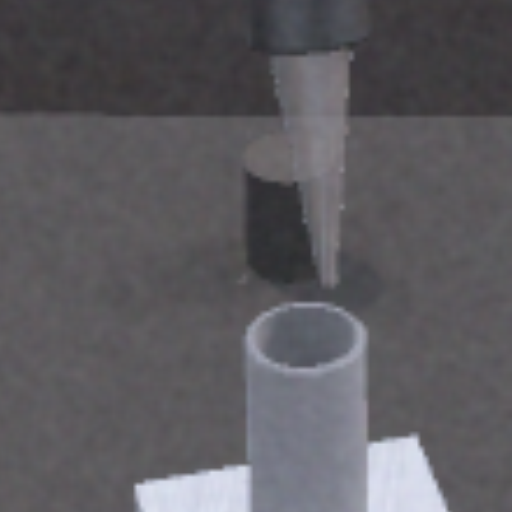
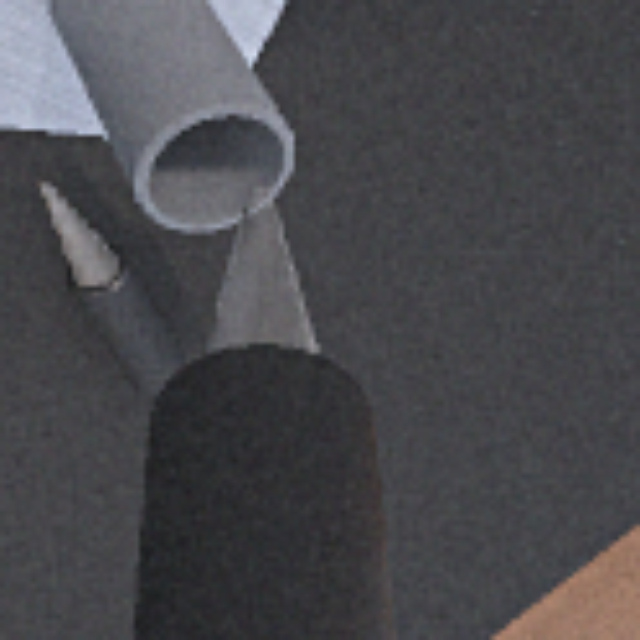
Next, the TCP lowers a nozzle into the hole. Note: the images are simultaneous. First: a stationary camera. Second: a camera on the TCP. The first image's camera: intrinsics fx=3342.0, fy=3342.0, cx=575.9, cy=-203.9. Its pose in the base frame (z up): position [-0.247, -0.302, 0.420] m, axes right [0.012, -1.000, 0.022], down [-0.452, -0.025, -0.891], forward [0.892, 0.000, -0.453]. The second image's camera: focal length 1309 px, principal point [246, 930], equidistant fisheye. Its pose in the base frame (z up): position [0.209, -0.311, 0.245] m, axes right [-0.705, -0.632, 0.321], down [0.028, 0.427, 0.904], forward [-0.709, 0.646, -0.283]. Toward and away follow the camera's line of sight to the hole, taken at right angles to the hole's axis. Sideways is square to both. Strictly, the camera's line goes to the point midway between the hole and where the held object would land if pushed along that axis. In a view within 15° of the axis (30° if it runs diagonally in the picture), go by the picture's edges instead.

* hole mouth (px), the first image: [305, 336]
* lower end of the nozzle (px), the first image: [328, 284]
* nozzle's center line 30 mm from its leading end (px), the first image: [311, 68]
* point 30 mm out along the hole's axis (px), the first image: [302, 152]
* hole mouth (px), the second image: [217, 171]
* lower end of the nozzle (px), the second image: [259, 196]
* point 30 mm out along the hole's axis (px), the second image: [325, 380]
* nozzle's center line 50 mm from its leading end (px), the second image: [263, 585]
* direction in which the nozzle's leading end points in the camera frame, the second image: [0.00, -0.89, 0.45]
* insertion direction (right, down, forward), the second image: [-0.32, -0.90, 0.28]
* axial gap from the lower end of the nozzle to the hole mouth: 8.2 mm
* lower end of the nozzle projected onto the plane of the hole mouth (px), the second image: [231, 147]
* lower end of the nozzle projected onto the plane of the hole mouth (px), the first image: [328, 333]
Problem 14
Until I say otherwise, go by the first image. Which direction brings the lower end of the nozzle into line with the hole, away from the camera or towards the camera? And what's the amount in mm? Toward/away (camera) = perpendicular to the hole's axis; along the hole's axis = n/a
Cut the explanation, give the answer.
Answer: towards, 0.5 mm
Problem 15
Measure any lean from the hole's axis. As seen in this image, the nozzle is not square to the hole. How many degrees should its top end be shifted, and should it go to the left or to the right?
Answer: 3.4 degrees, to the right
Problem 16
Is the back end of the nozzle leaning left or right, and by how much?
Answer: Left, 3.4°
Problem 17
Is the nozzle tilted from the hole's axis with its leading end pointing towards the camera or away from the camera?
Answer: towards
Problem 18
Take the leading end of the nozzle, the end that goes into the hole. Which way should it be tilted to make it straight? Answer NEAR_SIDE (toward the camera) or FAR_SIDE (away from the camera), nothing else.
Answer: FAR_SIDE
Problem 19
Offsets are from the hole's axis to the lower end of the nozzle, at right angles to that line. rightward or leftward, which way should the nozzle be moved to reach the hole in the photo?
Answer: leftward
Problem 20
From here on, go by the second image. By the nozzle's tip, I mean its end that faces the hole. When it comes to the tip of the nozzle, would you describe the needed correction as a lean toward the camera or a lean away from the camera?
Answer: Toward
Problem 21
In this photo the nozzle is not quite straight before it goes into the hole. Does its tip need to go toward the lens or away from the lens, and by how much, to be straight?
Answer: Toward the lens, 15.8°
